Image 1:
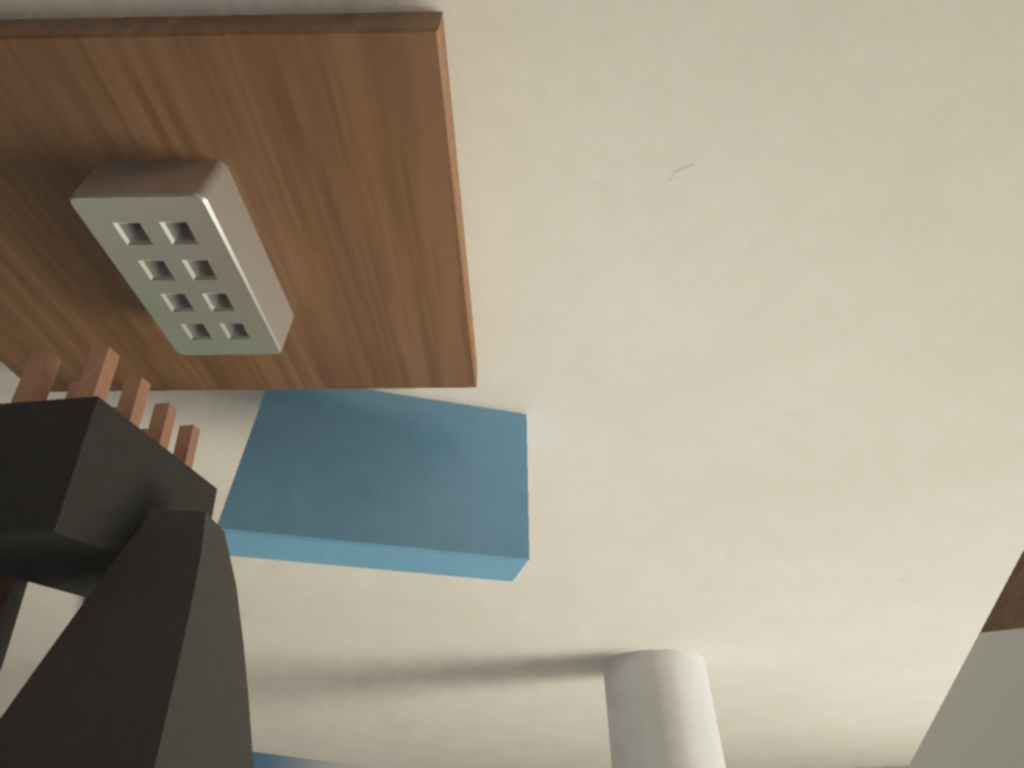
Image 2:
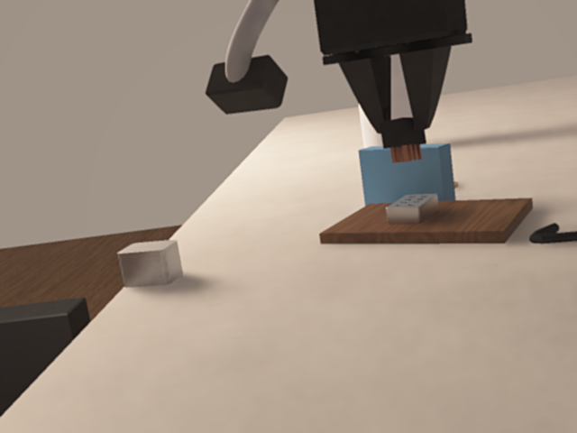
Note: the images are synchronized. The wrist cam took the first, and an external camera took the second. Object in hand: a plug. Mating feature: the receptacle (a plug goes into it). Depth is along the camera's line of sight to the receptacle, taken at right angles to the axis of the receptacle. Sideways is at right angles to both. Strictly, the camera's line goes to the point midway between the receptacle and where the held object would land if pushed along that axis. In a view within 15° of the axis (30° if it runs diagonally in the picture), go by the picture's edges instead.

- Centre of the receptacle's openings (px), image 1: (188,287)
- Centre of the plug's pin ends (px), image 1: (126,396)
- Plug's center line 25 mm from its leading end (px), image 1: (79,555)
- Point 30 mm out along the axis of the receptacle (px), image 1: (117,415)
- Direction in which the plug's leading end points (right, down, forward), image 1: [-0.10, -0.85, 0.51]
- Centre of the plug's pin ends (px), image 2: (407,161)
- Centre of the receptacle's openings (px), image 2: (412,200)
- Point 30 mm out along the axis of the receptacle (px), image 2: (407,155)
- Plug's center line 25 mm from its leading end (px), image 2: (402,123)
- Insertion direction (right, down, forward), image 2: [0.14, 0.97, 0.20]
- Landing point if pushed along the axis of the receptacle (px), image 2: (412,200)
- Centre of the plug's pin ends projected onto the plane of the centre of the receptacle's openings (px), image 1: (188,286)
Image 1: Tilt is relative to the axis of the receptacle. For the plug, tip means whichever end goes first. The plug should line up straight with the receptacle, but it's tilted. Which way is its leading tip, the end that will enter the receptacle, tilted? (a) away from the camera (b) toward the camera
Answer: b
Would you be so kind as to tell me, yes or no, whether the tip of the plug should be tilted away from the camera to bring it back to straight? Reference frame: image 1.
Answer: Yes
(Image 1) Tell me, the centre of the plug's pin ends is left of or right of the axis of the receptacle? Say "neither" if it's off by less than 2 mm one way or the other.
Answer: neither
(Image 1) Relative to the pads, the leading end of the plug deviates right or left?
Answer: Left
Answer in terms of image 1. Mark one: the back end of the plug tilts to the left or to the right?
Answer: right
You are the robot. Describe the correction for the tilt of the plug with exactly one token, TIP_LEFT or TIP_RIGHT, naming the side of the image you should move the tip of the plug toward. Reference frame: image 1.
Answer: TIP_RIGHT
